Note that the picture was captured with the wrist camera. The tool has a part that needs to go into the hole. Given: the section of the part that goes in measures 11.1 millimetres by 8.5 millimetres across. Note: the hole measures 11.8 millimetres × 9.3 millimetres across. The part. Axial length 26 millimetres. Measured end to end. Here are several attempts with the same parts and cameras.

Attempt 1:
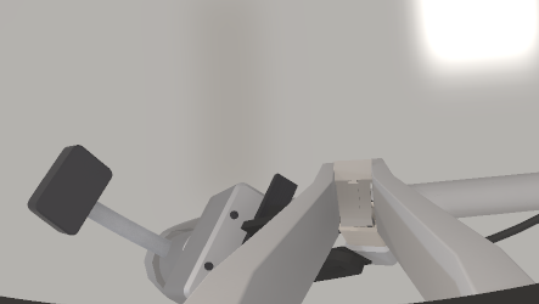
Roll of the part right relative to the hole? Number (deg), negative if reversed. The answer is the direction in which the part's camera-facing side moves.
15
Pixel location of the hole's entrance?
(361, 216)
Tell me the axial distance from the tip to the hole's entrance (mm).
3.9

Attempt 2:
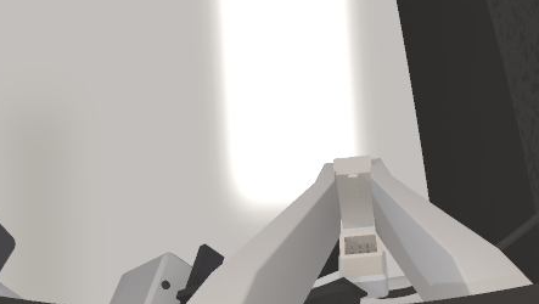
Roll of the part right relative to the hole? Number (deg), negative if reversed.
0
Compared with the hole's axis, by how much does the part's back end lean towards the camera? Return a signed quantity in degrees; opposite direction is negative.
0
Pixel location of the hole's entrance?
(360, 244)
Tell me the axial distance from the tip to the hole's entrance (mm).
13.7

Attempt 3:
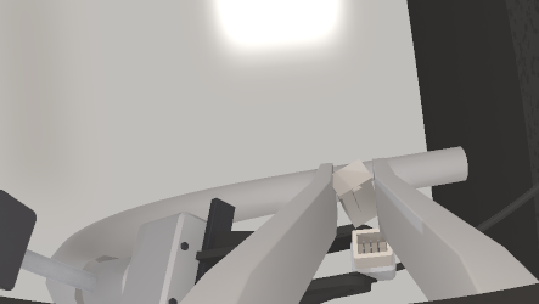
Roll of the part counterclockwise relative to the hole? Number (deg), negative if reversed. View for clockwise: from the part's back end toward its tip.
24
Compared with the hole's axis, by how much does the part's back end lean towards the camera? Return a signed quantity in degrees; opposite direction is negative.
1
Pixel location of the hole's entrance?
(371, 242)
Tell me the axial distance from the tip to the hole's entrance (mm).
27.7

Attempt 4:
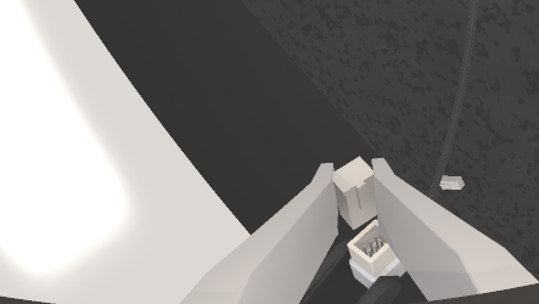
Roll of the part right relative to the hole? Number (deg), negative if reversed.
-10
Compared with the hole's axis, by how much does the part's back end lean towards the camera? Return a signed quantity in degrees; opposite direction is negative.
4
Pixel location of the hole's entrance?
(373, 240)
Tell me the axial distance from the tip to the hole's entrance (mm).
12.3

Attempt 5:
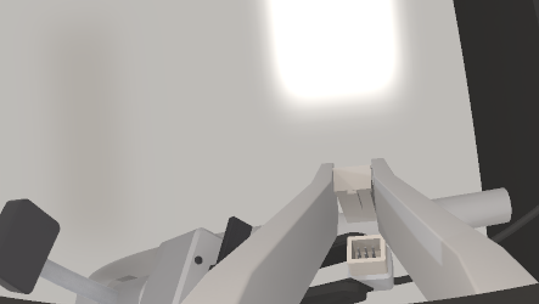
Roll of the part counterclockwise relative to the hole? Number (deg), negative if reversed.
0
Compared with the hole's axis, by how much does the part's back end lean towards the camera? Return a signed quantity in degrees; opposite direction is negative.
9
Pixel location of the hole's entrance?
(365, 248)
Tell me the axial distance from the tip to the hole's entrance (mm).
29.0

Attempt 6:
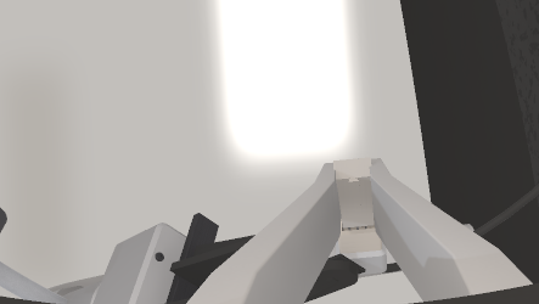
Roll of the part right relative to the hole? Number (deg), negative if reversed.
0
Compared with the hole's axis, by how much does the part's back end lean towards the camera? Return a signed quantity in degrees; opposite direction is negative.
0
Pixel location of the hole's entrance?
(358, 219)
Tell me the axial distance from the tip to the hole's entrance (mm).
0.8
